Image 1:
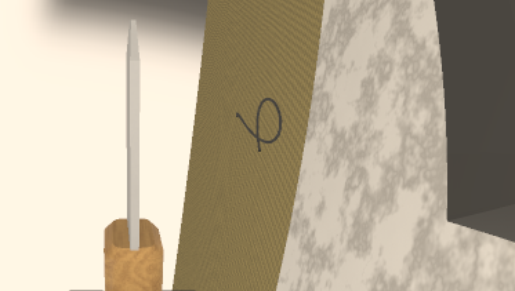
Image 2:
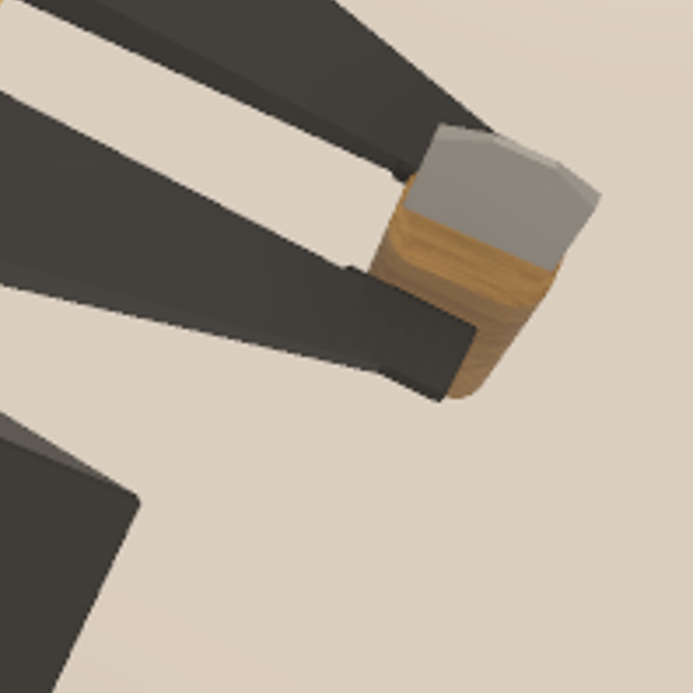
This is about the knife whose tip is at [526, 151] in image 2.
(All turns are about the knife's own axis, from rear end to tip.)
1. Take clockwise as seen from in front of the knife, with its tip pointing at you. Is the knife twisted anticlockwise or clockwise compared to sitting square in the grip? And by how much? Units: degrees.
3 degrees anticlockwise
